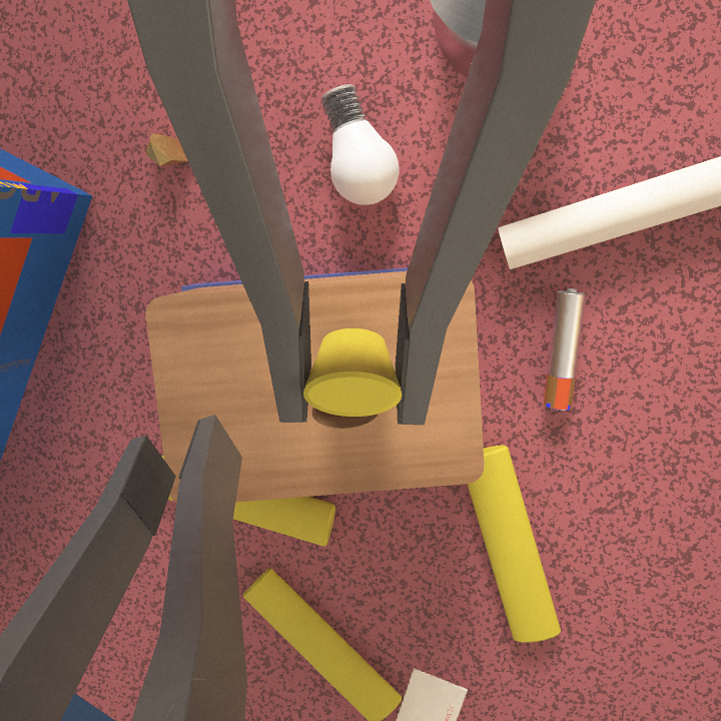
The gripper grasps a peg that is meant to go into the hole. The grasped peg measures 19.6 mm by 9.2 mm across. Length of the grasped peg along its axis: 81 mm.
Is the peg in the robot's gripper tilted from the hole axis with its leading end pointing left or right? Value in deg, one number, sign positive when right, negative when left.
0
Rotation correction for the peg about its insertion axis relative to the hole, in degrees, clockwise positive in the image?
-6
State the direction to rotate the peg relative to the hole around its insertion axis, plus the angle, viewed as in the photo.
counterclockwise, 6°
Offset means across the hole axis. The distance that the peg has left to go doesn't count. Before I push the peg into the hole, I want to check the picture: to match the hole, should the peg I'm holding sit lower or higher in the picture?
lower
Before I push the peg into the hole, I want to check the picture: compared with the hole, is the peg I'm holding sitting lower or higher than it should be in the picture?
higher
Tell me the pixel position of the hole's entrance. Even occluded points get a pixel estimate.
(345, 410)
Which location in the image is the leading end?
(353, 342)
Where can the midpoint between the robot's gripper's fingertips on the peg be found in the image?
(352, 393)
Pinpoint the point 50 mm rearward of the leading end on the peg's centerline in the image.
(353, 369)
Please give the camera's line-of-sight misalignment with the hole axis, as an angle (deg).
13 degrees
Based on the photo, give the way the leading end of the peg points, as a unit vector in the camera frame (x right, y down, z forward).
[-0.01, -0.15, 0.99]
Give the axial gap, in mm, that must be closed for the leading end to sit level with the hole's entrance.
Unclear when looking along the axis: roughly 0 to 12 mm. A look from the side would help.
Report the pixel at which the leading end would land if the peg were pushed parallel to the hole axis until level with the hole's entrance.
(353, 340)
